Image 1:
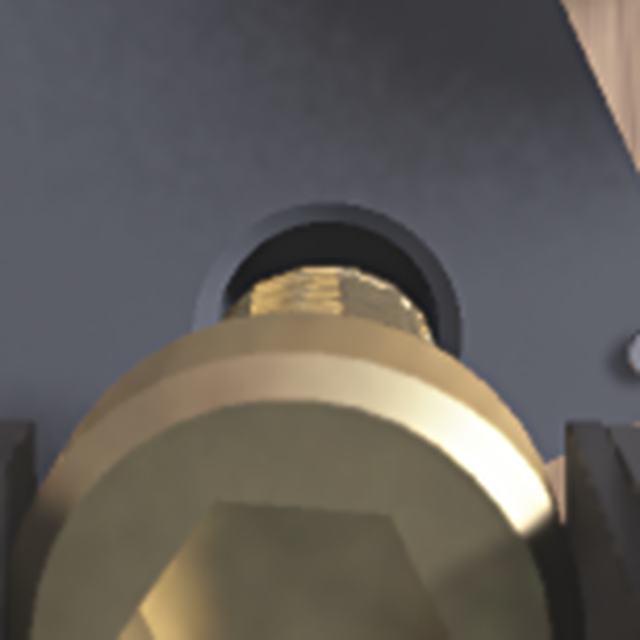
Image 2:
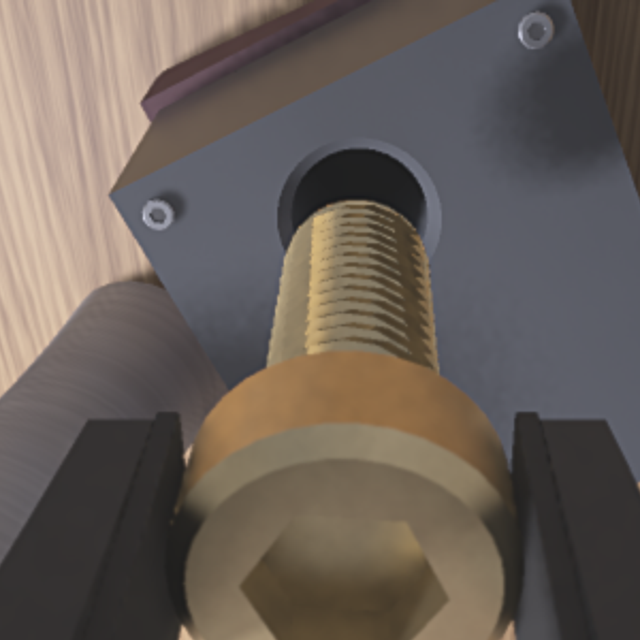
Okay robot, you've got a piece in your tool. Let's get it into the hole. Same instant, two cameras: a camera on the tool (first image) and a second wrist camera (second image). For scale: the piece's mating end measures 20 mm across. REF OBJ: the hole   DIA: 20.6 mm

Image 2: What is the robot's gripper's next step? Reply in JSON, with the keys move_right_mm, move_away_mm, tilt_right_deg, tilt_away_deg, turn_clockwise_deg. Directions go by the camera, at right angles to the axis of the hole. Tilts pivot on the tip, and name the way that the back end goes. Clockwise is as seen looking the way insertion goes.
{"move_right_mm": 0.0, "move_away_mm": 0.2, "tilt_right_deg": 0, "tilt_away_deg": -1, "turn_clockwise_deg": 0}
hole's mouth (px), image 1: [327, 336]
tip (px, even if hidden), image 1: [323, 380]
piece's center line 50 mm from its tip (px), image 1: [303, 545]
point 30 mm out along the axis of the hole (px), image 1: [320, 409]
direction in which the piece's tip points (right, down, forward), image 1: [0.00, -0.20, 0.98]
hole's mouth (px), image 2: [359, 221]
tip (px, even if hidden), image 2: [357, 267]
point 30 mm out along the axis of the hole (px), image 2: [355, 304]
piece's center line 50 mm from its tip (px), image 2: [349, 465]
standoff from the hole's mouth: 0.0185 m
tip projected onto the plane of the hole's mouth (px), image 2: [359, 220]
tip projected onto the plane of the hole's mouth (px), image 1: [328, 338]
